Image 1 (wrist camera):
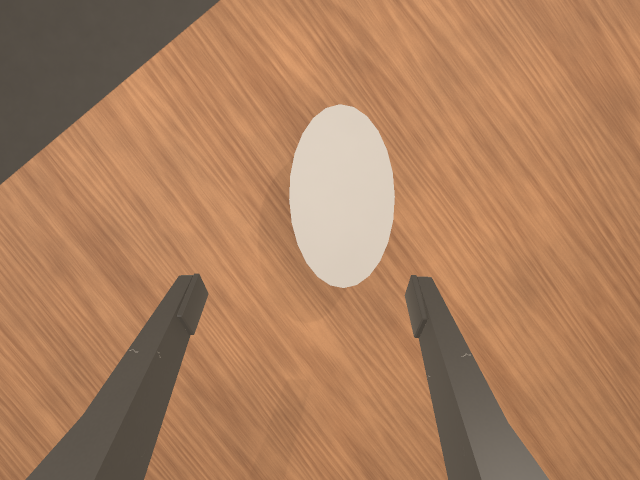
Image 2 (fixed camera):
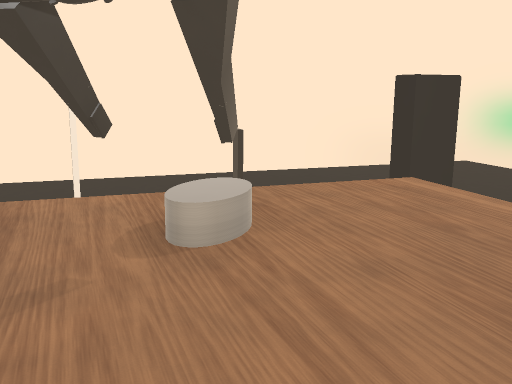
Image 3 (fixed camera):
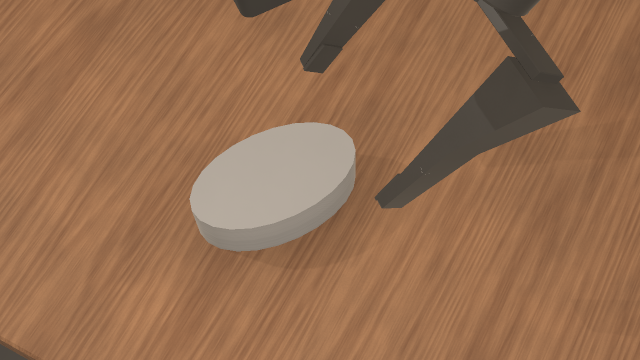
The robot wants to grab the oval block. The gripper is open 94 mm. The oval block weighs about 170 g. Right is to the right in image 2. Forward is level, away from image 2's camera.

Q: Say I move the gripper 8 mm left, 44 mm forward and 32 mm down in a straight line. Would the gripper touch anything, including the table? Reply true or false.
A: false
